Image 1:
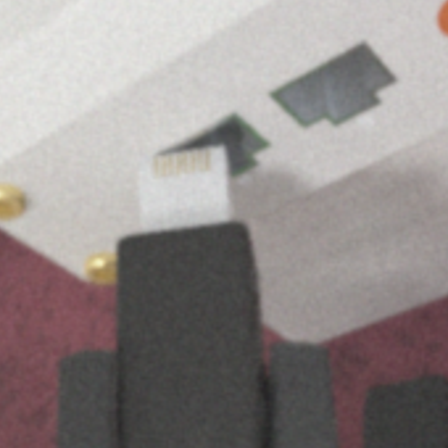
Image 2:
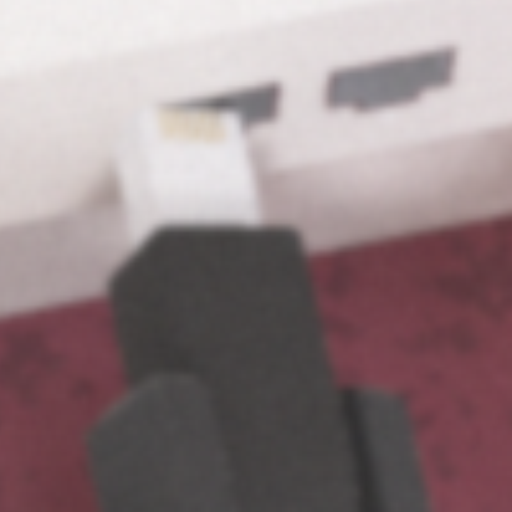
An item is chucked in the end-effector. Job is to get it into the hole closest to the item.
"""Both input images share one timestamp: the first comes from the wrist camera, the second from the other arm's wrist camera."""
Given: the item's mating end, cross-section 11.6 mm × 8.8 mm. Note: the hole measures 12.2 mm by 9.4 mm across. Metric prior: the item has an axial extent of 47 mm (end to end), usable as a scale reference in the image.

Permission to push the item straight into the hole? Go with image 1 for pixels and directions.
No. Roll the item 27 degrees counterclockwise, as seen from its rear end. Move the item 3.7 mm right and 2.5 mm closer to the camera. Then push it straight in.
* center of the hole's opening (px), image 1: (211, 150)
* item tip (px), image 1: (185, 166)
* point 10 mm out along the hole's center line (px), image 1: (215, 210)
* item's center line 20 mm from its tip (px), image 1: (190, 288)
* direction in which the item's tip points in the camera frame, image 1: [-0.01, -0.88, 0.47]
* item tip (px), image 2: (173, 123)
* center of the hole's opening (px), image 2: (215, 113)
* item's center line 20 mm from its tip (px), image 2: (211, 297)
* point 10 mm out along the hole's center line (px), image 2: (235, 198)
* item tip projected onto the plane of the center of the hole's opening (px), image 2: (173, 121)
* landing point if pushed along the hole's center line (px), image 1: (185, 164)
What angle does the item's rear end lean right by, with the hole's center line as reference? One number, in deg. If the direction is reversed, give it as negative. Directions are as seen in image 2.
-1
